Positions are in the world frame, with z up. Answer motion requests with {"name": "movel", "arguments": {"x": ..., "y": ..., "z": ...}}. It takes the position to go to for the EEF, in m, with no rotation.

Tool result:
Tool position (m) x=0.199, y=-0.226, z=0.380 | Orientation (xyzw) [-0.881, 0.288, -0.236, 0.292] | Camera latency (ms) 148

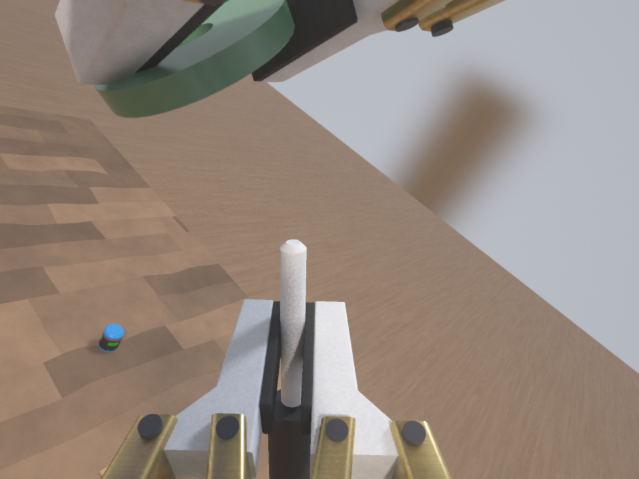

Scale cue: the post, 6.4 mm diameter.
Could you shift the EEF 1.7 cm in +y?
{"name": "movel", "arguments": {"x": 0.199, "y": -0.209, "z": 0.380}}
